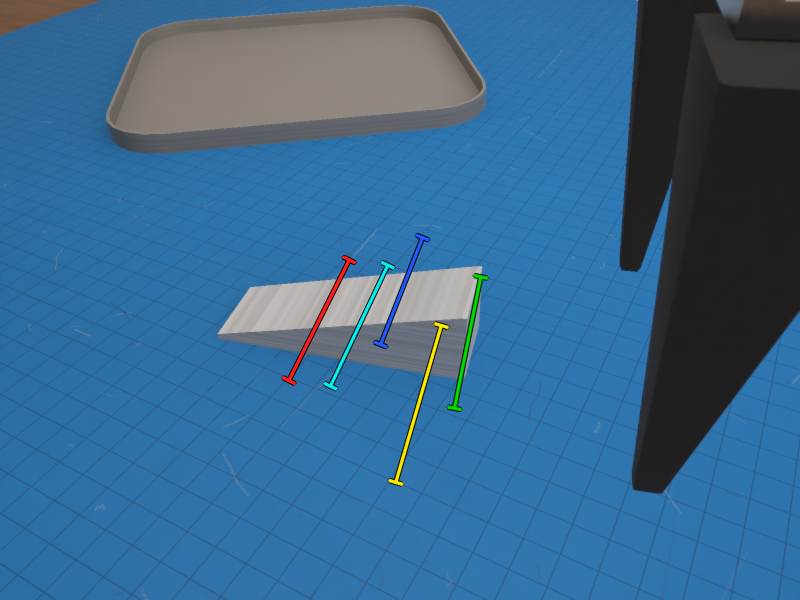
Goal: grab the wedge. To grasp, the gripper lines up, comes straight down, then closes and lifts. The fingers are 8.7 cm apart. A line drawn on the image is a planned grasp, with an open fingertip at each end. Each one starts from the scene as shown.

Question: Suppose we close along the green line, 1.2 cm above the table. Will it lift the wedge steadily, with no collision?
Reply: Yes

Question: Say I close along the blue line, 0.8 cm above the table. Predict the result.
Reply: A finger hits the wedge on the way in.

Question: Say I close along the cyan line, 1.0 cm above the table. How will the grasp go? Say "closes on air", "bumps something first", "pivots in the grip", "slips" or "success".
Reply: success

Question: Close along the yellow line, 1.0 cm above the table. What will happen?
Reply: A finger hits the wedge on the way in.
